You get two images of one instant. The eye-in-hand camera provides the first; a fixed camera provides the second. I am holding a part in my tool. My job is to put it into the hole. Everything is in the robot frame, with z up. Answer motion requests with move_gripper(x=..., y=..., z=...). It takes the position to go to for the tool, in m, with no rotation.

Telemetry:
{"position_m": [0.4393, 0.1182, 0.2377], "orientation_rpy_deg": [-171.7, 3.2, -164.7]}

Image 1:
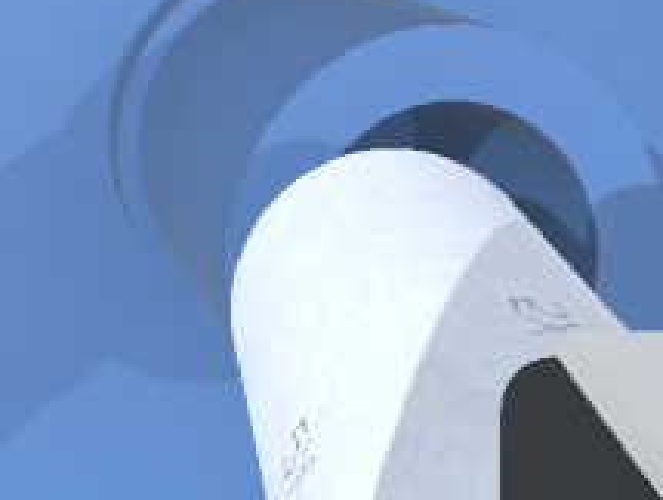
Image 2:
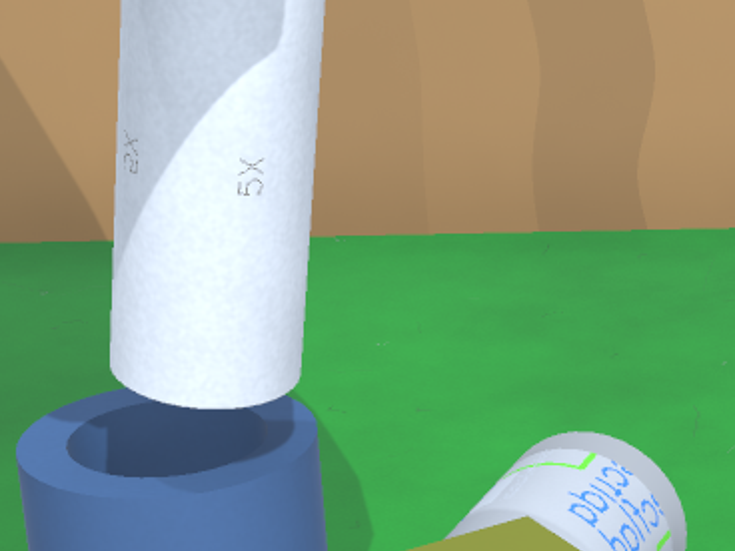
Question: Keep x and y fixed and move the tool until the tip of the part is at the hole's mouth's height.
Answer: move_gripper(x=0.4393, y=0.1182, z=0.2272)

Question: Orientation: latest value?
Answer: [-171.7, 3.2, -164.7]

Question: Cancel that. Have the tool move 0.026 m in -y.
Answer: move_gripper(x=0.4393, y=0.0922, z=0.2377)
